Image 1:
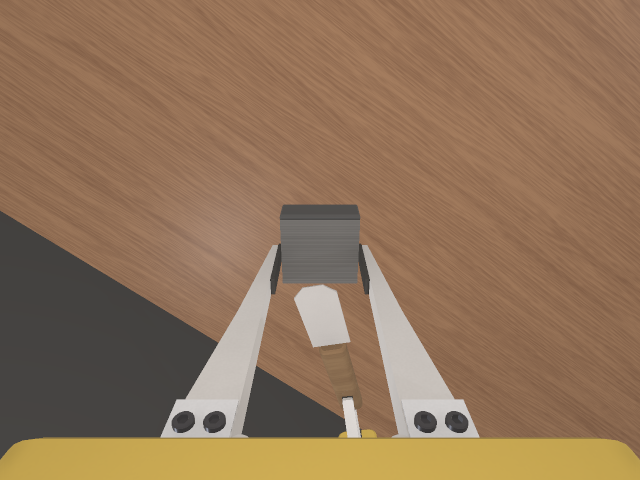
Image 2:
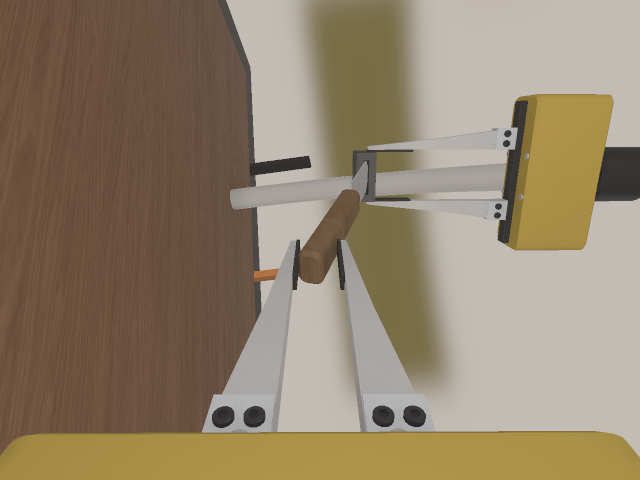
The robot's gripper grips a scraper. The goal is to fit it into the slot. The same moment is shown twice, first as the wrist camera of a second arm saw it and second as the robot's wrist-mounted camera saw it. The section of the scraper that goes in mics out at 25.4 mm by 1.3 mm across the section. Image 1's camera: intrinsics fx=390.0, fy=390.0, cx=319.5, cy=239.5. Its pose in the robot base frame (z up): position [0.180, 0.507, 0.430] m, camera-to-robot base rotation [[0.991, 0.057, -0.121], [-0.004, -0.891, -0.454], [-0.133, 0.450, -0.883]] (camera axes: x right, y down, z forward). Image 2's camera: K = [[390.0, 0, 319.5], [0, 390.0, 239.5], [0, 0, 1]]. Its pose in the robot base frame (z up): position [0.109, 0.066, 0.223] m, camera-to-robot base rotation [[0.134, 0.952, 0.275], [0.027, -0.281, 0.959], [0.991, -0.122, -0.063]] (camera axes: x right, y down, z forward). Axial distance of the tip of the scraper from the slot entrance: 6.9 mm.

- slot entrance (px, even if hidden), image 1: (319, 275)
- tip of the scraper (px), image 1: (312, 286)
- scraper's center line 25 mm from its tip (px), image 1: (321, 312)
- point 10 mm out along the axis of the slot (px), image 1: (319, 290)
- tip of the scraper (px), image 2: (367, 173)
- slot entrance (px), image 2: (366, 178)
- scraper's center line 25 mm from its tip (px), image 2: (361, 184)
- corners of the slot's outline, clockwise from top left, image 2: (363, 160), (369, 160), (368, 195), (362, 195)
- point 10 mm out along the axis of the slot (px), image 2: (367, 179)
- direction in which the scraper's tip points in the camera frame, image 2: [0.29, -0.45, 0.84]
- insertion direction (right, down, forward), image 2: [0.00, -0.28, 0.96]
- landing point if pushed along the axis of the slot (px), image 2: (366, 172)
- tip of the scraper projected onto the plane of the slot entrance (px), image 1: (312, 275)
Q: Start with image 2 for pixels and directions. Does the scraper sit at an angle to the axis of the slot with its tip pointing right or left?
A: right
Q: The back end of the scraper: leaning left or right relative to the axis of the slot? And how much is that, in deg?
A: 17° left
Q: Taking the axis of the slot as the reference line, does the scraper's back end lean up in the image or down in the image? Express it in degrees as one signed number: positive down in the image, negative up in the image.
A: +12
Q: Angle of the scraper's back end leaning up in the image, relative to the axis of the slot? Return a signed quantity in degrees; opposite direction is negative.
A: -12
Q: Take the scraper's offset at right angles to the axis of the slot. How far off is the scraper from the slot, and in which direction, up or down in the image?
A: 4 mm up
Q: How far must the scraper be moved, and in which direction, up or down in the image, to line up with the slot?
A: 4 mm down
